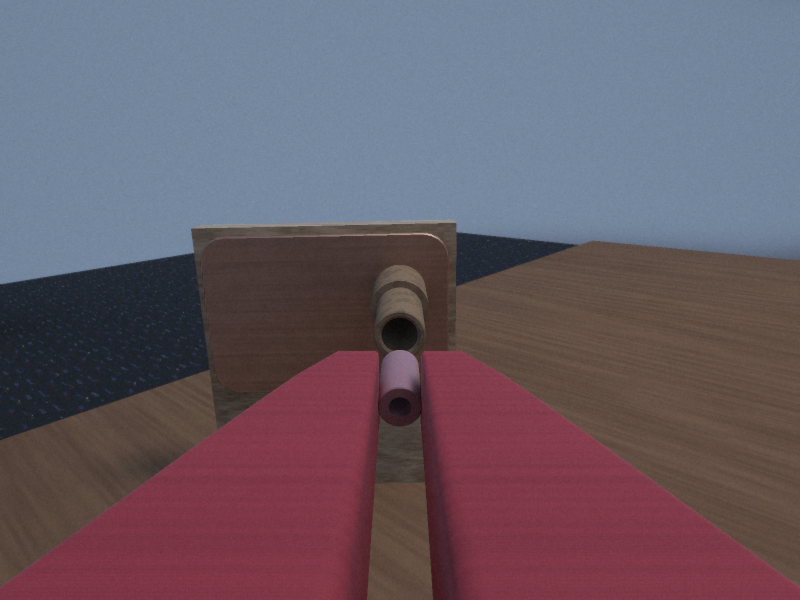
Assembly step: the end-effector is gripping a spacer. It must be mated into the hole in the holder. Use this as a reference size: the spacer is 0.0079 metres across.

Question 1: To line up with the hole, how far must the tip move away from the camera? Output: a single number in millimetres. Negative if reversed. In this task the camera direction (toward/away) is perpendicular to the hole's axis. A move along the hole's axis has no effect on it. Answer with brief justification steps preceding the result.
Tip at (399, 367), hole at (399, 336)
Gap along the axis ≈ 21.3 mm
Pushed straight in, it lands at (399, 333)
Its miss has a component of 2.4 px toward the camera
Scale that way ≈ 3.76 px/mm
Offset = 2.4 / 3.76 = 0.6 mm
=> 0.6

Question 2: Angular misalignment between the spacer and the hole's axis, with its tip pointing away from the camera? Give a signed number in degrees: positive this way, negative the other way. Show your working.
Tip at (399, 367)
10 mm back along its center line: (399, 388)
If it were straight, that would be at (399, 388)
The difference has a component of 0.0 px toward the camera
At about 4.73 px/mm, that's 0.0 / 4.73 = 0.0 mm
Its rear end leans asin(0.0 / 10) = 0° that way
=> 0
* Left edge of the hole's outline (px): (381, 336)
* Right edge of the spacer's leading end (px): (418, 367)
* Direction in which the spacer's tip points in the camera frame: [0.00, -0.27, 0.96]
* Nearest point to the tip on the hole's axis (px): (399, 370)
